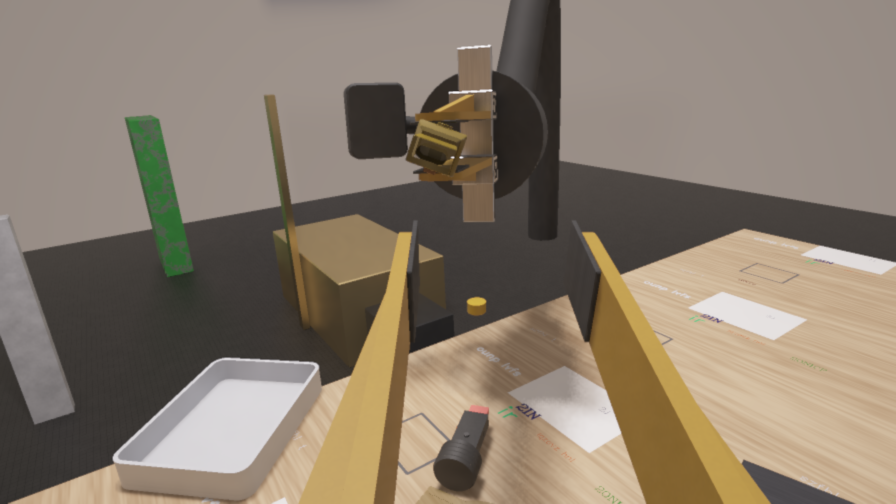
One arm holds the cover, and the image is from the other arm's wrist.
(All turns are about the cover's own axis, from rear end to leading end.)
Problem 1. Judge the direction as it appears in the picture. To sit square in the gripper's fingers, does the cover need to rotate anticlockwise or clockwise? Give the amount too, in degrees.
22 degrees anticlockwise
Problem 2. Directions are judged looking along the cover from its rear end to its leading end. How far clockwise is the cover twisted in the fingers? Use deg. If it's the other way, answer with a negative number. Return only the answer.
-22
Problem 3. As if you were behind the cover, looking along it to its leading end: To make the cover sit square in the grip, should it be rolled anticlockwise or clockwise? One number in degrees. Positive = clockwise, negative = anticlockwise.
+22
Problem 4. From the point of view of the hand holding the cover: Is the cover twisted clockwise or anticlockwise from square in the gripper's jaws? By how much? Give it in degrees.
22 degrees anticlockwise
